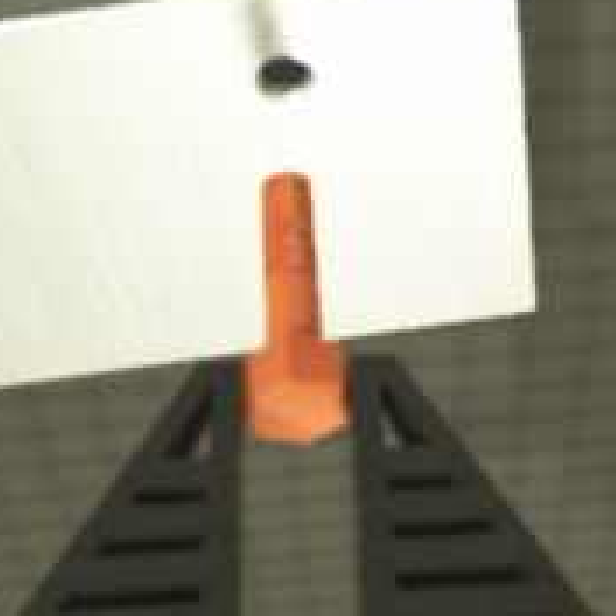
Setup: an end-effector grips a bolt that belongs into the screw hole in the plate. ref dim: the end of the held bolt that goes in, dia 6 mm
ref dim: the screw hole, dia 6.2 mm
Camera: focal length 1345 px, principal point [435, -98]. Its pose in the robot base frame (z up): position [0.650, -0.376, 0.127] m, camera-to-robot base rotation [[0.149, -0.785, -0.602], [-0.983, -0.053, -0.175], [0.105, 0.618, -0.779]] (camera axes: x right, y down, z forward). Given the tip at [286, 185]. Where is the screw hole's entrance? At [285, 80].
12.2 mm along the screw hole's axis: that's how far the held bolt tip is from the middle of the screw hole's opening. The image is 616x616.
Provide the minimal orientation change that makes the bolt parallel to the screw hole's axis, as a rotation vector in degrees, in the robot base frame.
[-1, 0, 0]

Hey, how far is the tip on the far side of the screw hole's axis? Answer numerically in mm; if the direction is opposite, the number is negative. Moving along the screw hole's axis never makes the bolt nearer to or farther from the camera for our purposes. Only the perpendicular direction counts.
3.7

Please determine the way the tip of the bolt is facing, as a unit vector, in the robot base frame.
[0.00, 0.02, -1.00]

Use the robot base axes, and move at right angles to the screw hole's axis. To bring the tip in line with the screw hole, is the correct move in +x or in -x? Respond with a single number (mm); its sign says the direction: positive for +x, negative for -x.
3.7

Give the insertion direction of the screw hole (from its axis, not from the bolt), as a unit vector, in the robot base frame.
[0.00, 0.00, -1.00]
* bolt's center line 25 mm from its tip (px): [297, 391]
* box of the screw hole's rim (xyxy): [258, 61, 312, 99]
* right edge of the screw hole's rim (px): [312, 79]
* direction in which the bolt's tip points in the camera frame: [-0.13, -0.62, 0.78]
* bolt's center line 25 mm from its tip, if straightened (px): [291, 391]
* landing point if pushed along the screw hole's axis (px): [284, 103]
